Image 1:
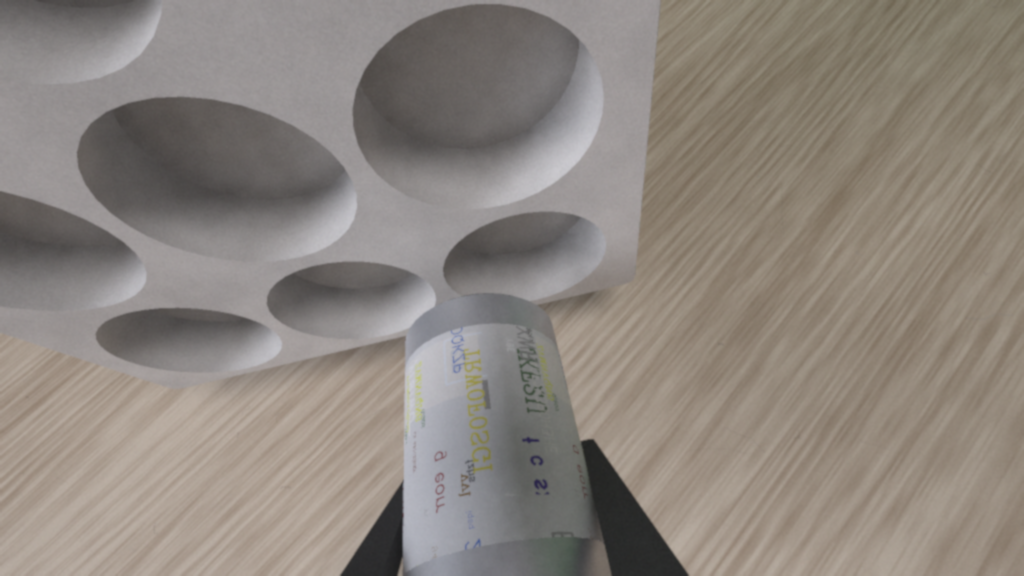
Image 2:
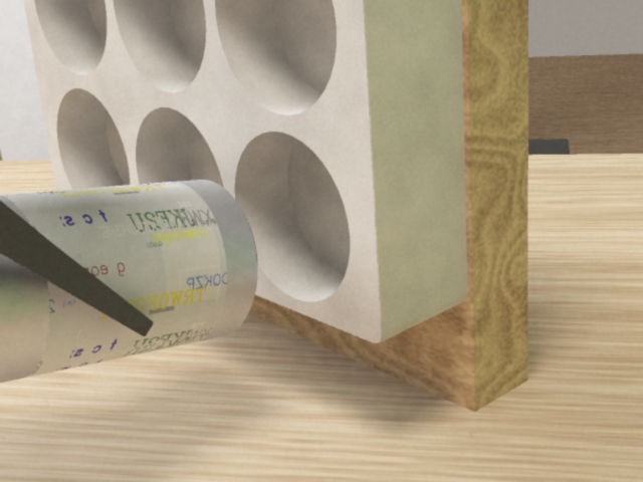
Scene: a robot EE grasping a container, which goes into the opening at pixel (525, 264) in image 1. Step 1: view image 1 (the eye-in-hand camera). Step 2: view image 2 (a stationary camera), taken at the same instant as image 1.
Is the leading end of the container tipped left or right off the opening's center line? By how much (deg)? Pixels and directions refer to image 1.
Right, 1°

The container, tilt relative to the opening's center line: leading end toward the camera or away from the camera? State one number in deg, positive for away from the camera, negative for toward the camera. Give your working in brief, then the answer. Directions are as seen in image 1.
If it were straight, the container would be seen about 66° from end-on
It's seen about 55° from end-on
Its back end leans 66 - 55 = 11° toward the camera, so its leading end points away from the camera
Final answer: 11

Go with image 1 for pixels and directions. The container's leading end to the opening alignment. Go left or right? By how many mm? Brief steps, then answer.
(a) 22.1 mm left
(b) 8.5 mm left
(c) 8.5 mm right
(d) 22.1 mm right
Leading end at [480, 336], opening at [525, 264]
Gap along the axis ≈ 18.3 mm
Pushed straight in, it lands at [474, 296]
Its miss has a component of 55.7 px left
Scale that way ≈ 2.52 px/mm
Offset = 55.7 / 2.52 = 22.1 mm
Final answer: d

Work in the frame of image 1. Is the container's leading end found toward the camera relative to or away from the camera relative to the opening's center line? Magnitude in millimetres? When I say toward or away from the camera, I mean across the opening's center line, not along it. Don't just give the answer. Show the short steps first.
Image 1: leading end at [480, 336], opening at [525, 264]
Image 2: leading end at [211, 258], opening at [289, 218]
Let g be the gap along the axis, d the offset away from image 1's camera, and s the offset to the right in image 1
s ≈ -22.1 mm
In image 1 it looks 24.3 mm out along the axis: 0.85 g + 0.52 d + 0.04 s = 24.3
In image 2 it looks 4.3 mm across the axis (down is positive): 0.86 d + 0.51 s = 4.3
Solving: g = 18.6 mm, d = 18.1 mm
Final answer: Away, 18.1 mm
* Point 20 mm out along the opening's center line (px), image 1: [535, 310]
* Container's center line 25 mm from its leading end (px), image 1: [486, 393]
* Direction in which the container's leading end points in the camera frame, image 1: [-0.14, -0.76, 0.64]
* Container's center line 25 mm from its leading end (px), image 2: [153, 266]
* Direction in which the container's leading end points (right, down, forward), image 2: [0.73, -0.10, 0.67]
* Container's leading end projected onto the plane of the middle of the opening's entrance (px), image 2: [250, 243]

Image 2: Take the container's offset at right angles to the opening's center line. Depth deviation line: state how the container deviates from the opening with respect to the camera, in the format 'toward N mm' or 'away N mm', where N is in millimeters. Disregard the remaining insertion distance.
away 28.5 mm

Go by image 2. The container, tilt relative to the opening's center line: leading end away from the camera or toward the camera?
Away

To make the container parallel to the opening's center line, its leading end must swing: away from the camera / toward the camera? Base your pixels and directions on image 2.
Toward
